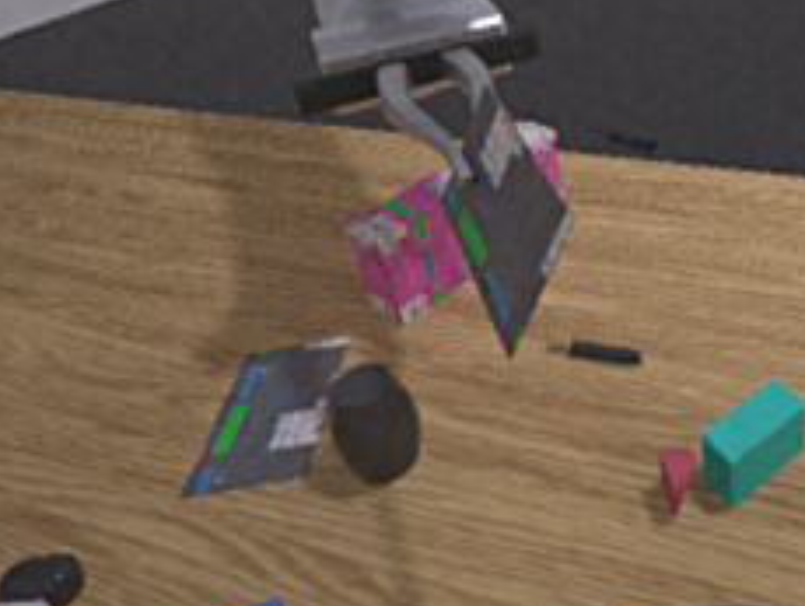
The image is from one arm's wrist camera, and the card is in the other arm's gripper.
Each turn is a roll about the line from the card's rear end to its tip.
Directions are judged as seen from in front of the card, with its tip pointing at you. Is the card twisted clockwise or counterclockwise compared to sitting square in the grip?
clockwise
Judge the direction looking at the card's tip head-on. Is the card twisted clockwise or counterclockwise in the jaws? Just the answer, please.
clockwise
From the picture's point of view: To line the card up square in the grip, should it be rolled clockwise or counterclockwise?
counterclockwise
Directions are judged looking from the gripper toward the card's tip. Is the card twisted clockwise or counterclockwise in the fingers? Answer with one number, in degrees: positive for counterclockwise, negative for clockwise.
28.6
